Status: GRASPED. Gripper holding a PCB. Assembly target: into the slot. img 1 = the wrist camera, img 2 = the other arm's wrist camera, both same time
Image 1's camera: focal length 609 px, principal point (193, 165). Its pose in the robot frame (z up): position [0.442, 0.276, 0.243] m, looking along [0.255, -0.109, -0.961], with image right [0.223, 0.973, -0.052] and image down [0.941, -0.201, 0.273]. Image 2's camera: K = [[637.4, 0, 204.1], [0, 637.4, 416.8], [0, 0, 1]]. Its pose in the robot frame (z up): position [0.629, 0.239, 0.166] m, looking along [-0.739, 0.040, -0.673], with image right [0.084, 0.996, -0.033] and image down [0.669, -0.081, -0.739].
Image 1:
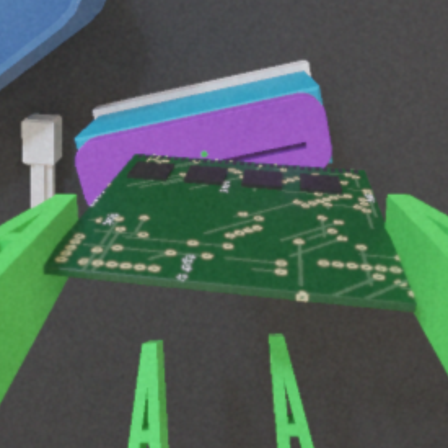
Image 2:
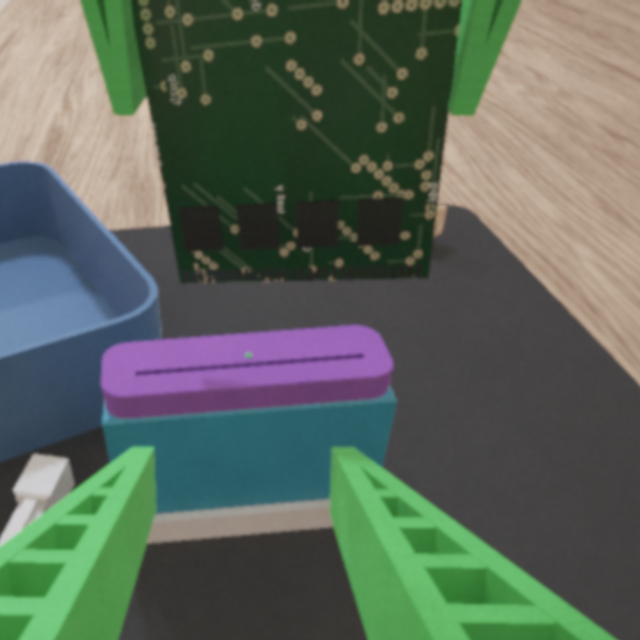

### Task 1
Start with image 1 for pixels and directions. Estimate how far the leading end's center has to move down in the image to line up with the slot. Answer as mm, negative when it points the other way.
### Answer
7
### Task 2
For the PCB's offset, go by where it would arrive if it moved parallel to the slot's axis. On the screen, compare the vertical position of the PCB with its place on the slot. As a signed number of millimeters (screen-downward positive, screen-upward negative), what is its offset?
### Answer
-7 mm
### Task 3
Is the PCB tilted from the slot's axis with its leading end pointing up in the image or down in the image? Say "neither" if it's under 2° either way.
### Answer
neither
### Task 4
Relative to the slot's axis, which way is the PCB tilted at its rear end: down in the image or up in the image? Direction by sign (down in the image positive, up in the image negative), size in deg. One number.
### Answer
1
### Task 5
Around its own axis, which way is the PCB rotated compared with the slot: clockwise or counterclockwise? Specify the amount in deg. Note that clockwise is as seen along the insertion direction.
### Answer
Clockwise, 15°
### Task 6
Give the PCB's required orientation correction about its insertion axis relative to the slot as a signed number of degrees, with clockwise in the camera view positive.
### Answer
-15°
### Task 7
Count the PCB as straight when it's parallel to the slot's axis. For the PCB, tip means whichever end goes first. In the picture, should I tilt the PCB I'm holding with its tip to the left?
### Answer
Yes
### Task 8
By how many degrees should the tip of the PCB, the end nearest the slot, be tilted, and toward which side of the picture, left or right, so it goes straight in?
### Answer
5° to the left
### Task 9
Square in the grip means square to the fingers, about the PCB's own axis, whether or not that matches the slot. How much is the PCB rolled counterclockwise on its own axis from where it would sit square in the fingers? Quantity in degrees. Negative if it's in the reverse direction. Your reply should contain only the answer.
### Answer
-3
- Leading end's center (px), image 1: (246, 164)
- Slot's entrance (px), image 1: (206, 165)
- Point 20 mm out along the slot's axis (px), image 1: (204, 185)
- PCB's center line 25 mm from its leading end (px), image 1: (240, 195)
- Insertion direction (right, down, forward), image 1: [0.05, -0.27, 0.96]
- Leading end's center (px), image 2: (299, 279)
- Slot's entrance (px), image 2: (250, 364)
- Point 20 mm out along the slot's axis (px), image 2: (251, 301)
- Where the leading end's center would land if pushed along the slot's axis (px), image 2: (294, 351)
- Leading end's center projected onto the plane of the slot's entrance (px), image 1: (244, 144)
